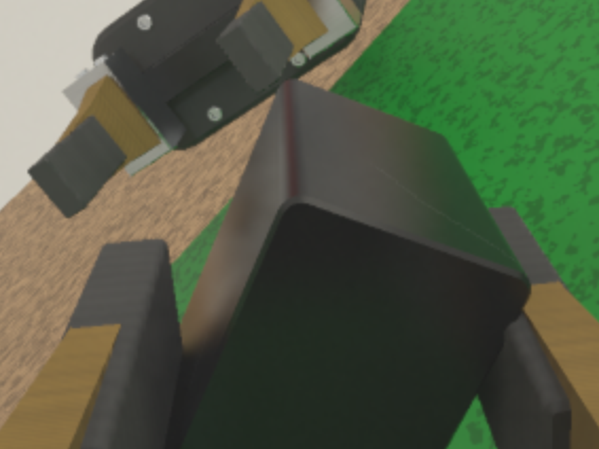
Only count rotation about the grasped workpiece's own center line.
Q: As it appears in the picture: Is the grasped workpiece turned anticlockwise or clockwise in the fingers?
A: clockwise

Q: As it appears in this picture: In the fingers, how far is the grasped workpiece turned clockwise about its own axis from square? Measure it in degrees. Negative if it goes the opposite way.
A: 26.7

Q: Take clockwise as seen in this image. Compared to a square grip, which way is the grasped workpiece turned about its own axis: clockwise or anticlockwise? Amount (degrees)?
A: clockwise, 26.7°

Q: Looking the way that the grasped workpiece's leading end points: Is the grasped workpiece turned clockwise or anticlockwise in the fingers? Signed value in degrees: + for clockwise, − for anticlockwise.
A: 26.7
